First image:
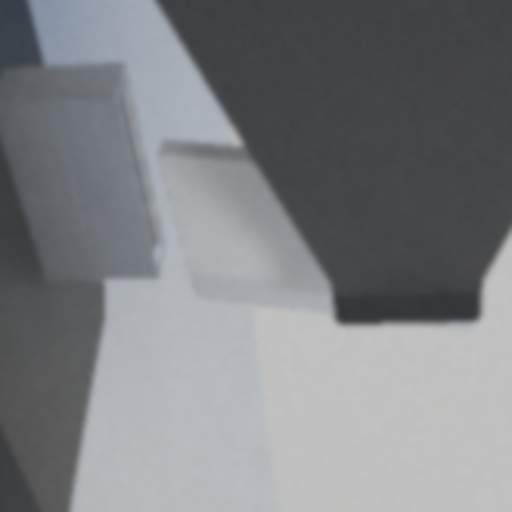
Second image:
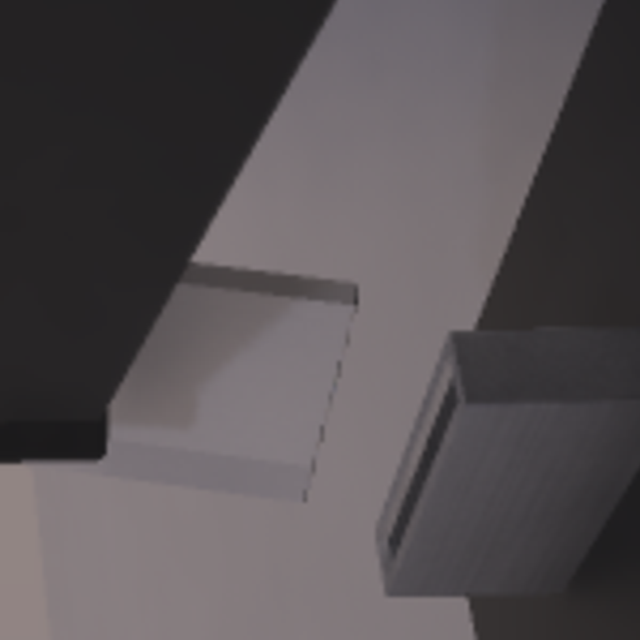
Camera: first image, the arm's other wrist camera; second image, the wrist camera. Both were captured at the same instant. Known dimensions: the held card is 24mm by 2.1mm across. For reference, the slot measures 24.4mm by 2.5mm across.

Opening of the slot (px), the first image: [141, 175]
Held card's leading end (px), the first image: [180, 223]
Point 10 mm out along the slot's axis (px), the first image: [229, 173]
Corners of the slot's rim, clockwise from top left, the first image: [125, 83], [160, 244], [158, 259], [121, 98]
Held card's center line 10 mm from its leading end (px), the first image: [269, 233]
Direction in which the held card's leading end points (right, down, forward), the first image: [-0.99, -0.11, 0.11]
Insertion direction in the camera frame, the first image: [-1.00, 0.02, -0.02]
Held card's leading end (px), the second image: [329, 401]
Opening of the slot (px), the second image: [415, 476]
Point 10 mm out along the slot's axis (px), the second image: [277, 479]
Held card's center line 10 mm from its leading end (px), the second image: [196, 383]
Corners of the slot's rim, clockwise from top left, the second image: [448, 365], [455, 398], [386, 569], [381, 540]
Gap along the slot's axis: 5.1 mm
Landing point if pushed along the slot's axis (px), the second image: [398, 399]
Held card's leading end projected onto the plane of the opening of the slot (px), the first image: [134, 225]

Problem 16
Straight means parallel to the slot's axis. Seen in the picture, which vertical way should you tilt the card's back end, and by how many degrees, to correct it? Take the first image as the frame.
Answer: Up, 7°

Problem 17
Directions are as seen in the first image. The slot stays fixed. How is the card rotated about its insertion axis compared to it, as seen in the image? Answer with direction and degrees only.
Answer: counterclockwise 5 degrees

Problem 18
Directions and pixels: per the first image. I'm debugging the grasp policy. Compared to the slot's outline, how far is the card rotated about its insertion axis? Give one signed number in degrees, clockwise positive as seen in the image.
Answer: -5°

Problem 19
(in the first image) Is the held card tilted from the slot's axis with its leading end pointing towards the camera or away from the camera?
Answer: Away

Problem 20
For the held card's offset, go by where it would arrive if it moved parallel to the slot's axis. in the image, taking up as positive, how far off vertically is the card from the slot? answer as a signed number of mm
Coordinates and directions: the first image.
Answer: -5.4 mm

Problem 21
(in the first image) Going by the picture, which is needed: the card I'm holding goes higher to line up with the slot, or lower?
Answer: higher

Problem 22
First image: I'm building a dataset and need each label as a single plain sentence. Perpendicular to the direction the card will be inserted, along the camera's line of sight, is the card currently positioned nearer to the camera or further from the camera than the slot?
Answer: It is positioned nearer to the camera.

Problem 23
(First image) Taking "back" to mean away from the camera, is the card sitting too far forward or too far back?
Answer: too far forward
